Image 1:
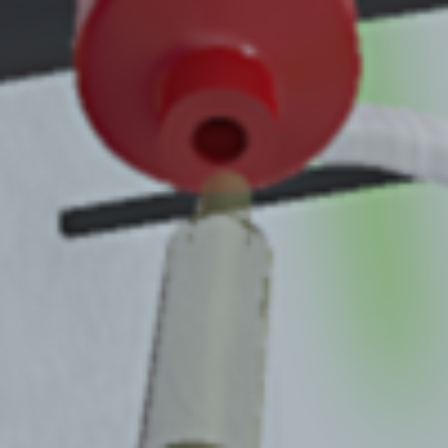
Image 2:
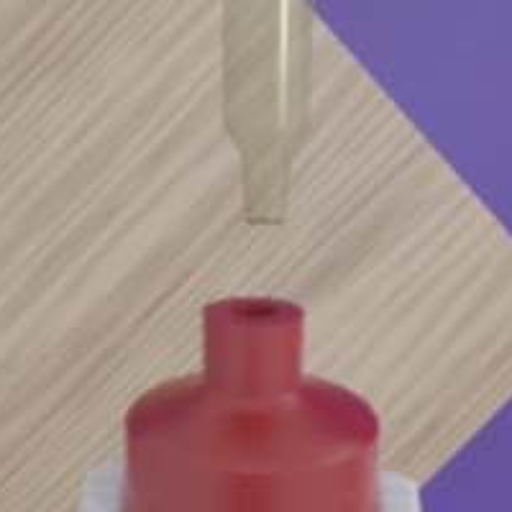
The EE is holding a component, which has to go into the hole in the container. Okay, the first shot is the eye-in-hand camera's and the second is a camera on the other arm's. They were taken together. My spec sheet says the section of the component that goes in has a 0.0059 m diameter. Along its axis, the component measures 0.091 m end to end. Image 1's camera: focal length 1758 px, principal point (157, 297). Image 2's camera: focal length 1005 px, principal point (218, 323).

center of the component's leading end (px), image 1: (225, 191)
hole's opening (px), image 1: (219, 140)
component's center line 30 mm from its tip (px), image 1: (205, 382)
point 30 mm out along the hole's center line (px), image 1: (224, 311)
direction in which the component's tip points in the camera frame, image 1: [0.09, -0.61, 0.79]
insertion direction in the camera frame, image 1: [0.01, -0.61, 0.80]
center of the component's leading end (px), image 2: (264, 221)
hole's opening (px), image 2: (253, 310)
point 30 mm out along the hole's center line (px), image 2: (258, 64)
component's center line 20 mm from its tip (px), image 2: (267, 51)
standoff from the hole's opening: 11 mm
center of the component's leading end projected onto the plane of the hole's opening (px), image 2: (262, 312)
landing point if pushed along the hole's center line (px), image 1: (223, 131)
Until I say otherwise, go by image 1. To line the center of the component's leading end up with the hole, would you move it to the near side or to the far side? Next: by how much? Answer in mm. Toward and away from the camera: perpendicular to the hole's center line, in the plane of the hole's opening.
far side, 1 mm
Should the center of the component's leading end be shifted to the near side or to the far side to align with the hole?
far side
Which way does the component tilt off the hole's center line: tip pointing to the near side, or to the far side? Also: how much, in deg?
0°
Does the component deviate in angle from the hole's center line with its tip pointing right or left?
right
